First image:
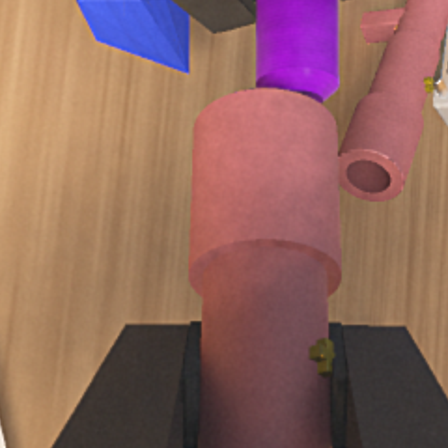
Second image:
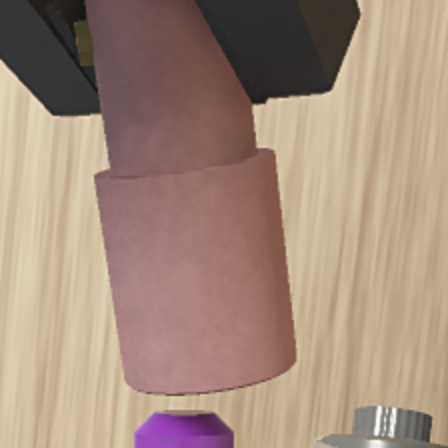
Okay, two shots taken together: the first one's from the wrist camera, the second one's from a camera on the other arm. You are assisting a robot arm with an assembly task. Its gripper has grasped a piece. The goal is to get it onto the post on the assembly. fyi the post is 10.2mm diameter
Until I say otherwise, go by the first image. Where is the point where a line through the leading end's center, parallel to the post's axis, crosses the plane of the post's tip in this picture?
x=265, y=96
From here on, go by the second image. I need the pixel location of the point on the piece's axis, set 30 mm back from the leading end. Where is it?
x=169, y=54
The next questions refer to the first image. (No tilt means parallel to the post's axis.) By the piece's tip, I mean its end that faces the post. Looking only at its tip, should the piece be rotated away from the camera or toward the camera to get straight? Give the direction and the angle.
Toward the camera, 14°
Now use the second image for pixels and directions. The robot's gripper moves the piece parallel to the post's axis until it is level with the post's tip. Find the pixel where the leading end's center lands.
x=211, y=414
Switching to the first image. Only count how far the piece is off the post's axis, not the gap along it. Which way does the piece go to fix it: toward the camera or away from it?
Away from the camera, 1 mm.
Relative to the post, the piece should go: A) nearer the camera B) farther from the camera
B
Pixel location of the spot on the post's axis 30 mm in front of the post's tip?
x=297, y=341
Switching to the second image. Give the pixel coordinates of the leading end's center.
x=211, y=371
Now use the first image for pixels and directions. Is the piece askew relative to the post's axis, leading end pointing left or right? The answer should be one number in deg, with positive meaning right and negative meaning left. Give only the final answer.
0
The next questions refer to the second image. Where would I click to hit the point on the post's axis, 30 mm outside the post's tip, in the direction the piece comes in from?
x=183, y=107
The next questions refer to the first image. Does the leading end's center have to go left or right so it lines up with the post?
right
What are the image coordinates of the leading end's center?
x=265, y=130
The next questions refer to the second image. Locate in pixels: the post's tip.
x=183, y=412
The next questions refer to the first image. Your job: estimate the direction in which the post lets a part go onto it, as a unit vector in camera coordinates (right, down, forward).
[0.01, -0.96, 0.27]
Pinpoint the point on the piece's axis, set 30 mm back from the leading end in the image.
x=264, y=356
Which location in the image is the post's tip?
x=297, y=100
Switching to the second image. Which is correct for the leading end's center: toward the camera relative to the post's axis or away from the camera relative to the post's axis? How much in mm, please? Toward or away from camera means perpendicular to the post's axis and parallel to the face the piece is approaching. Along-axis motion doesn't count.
toward, 3 mm
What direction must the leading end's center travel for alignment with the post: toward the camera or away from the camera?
away
